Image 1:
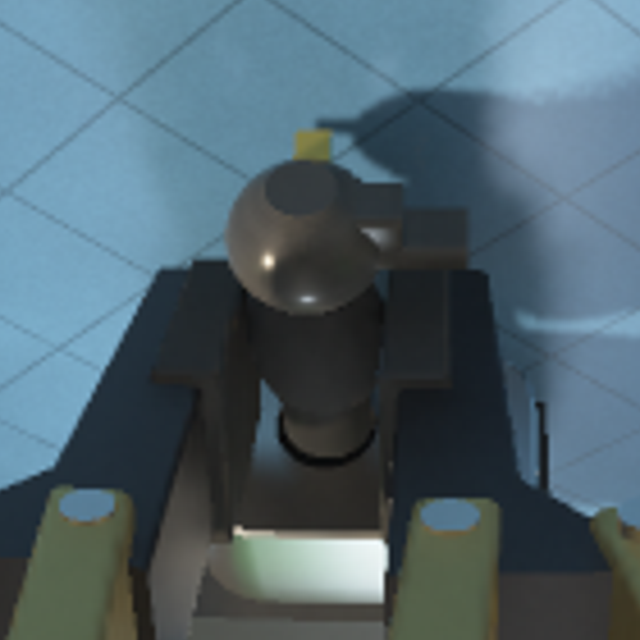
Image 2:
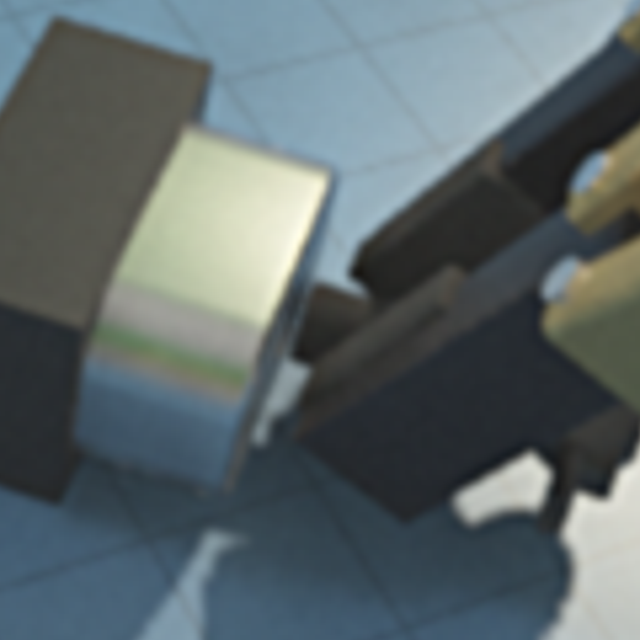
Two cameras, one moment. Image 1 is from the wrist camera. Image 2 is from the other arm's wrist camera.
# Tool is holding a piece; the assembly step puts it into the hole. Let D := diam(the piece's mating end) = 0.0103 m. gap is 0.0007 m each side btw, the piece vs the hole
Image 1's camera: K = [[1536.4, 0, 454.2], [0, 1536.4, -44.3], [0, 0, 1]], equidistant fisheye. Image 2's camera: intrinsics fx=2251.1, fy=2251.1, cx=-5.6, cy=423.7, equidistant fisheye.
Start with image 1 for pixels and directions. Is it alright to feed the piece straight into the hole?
Yes. It's lined up and straight, so slide it straight in.
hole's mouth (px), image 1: (326, 425)
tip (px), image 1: (329, 421)
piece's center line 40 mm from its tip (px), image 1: (301, 200)
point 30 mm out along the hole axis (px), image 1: (306, 269)
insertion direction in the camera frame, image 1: [0.00, 0.75, 0.66]
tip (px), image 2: (301, 320)
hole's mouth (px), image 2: (292, 315)
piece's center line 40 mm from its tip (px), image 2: (629, 430)
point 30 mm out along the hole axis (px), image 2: (537, 398)
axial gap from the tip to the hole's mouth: 1.3 mm
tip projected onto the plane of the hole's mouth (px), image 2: (291, 316)
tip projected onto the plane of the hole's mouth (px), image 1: (329, 427)
